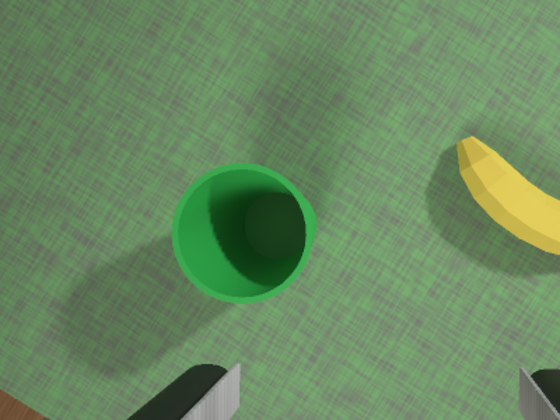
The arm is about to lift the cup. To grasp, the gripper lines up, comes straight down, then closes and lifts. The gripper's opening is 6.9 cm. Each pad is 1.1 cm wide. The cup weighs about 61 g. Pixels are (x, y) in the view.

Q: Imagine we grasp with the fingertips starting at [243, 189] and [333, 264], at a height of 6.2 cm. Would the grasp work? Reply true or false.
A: false
